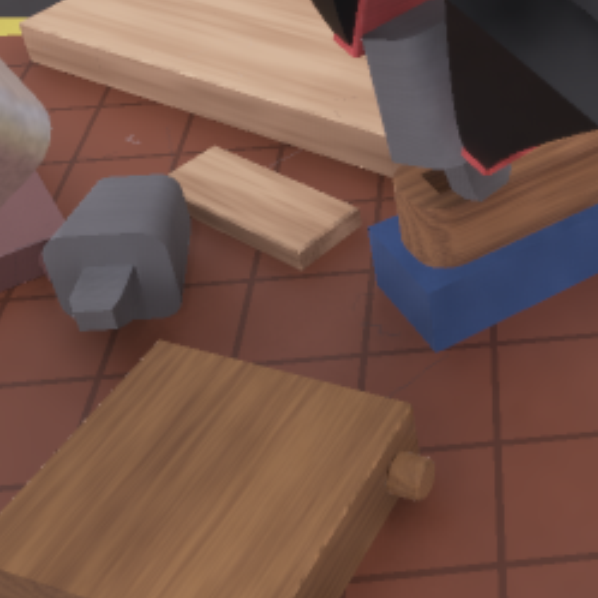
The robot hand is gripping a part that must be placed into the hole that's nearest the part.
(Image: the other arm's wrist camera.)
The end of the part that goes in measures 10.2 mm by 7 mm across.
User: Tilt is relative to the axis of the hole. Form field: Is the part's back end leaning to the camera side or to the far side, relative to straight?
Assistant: The back end leans 13° to the far side.
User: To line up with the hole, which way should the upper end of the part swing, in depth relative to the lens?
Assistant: Toward the lens
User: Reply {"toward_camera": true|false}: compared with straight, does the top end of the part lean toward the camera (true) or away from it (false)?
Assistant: {"toward_camera": false}
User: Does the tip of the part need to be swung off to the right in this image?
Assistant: No.
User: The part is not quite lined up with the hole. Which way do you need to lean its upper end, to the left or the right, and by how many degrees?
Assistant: To the right, 14°
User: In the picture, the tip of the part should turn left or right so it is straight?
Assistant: left
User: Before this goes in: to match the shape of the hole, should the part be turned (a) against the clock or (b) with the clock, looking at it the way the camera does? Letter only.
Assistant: b
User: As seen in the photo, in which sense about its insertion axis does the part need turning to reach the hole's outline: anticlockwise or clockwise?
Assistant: clockwise
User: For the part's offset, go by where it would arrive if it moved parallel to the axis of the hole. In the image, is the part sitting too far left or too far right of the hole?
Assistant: Right
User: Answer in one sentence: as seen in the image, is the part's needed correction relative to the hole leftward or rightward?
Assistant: Its needed correction is leftward.
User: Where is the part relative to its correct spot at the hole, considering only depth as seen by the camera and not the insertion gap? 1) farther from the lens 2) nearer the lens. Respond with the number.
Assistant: 2
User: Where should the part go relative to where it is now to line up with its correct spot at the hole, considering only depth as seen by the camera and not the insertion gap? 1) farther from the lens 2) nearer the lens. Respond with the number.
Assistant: 1
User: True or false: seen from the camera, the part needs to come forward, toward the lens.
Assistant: False
